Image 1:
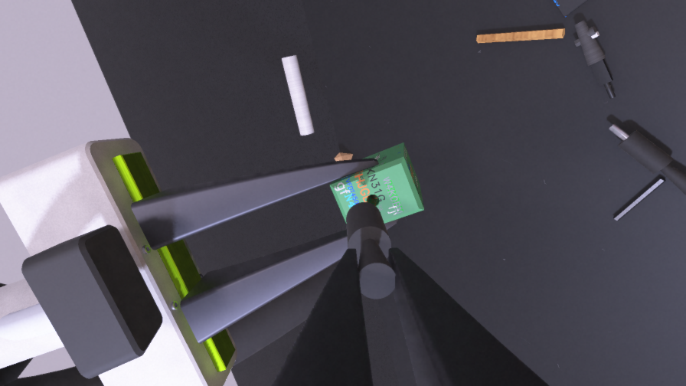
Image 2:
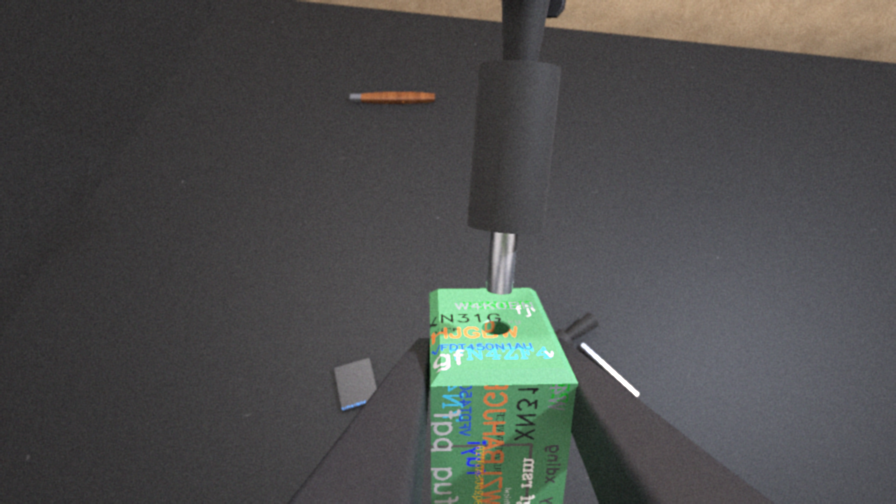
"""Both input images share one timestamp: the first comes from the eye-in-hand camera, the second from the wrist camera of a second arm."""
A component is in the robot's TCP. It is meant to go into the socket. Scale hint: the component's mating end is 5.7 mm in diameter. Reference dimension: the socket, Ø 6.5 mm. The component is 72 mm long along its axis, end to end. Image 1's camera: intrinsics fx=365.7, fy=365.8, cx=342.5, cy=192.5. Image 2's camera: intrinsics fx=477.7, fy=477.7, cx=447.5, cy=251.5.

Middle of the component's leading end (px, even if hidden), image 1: (361, 209)
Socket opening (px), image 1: (372, 200)
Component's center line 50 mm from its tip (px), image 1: (370, 251)
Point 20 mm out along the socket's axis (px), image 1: (369, 212)
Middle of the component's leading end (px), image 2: (499, 291)
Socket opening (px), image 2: (495, 327)
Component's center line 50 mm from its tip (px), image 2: (521, 45)
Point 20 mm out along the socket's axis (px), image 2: (499, 248)
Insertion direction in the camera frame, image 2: [-0.01, 0.93, 0.37]
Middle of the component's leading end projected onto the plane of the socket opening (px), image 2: (496, 337)
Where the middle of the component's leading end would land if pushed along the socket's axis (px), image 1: (364, 203)

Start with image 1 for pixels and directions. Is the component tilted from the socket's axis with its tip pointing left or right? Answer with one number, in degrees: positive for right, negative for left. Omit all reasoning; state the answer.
-9

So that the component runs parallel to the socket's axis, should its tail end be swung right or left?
Left

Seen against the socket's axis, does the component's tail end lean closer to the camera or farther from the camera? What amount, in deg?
Closer, 3 deg

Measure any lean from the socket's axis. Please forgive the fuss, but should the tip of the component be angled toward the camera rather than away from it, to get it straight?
Yes

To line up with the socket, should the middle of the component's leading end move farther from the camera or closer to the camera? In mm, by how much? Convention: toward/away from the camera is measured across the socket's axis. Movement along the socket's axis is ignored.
Closer, 3 mm

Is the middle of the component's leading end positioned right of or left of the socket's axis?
Left

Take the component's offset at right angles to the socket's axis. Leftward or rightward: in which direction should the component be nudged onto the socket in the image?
Rightward

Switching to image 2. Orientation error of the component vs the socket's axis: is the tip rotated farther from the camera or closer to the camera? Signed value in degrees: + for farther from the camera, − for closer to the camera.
-10

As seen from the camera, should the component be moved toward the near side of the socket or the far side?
far

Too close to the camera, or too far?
Too close.
